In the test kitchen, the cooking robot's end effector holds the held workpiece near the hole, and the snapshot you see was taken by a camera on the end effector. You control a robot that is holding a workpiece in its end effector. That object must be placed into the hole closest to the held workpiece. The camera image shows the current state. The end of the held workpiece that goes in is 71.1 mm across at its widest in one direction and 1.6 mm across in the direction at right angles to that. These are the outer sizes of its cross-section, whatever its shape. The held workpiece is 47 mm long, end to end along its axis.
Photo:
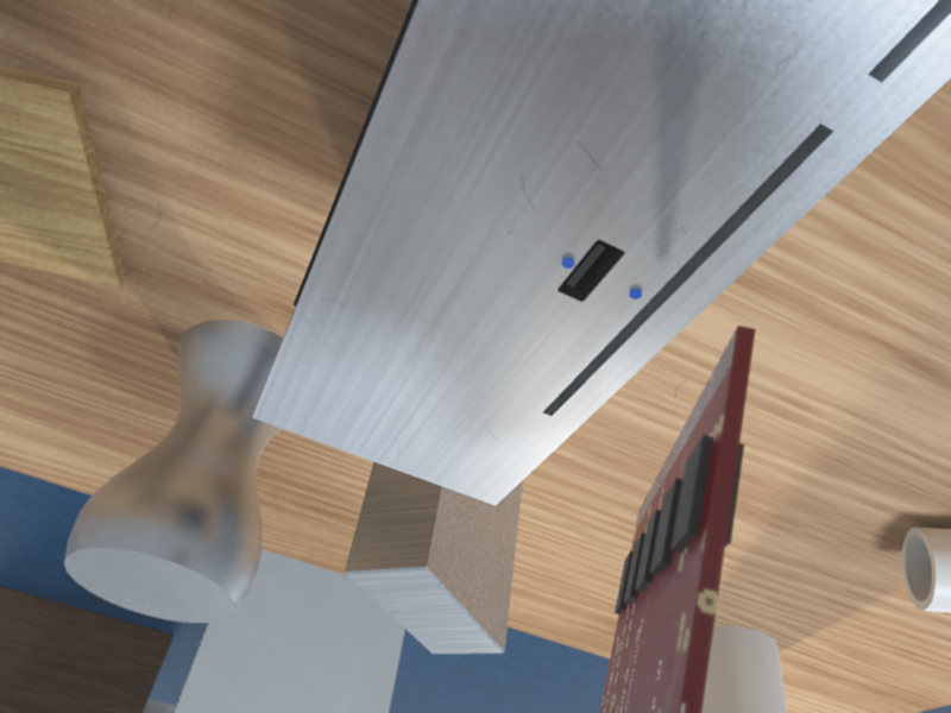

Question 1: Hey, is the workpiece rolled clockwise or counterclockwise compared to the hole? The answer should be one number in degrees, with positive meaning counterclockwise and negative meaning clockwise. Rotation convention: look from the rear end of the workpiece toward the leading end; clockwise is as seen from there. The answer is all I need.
26

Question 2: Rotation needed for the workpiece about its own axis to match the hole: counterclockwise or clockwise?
clockwise

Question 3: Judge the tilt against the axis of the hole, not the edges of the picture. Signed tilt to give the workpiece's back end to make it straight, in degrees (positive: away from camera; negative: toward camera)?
-15°

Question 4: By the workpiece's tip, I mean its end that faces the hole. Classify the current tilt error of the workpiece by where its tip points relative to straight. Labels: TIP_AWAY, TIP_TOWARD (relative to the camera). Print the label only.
TIP_TOWARD

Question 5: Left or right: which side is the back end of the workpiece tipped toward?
Left

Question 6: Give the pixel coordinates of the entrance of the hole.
(656, 302)

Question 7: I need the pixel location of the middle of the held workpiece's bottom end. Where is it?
(678, 448)

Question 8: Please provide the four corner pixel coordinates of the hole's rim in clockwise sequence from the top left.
(815, 128), (829, 136), (553, 414), (543, 410)

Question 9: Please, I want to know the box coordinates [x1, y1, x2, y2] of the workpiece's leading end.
[639, 331, 751, 509]

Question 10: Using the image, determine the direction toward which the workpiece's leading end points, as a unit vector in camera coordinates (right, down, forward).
[0.27, -0.88, 0.39]

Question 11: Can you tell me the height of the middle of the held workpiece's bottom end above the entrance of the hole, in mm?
28.4 mm

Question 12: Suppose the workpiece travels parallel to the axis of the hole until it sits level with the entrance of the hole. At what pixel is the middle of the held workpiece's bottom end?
(669, 301)
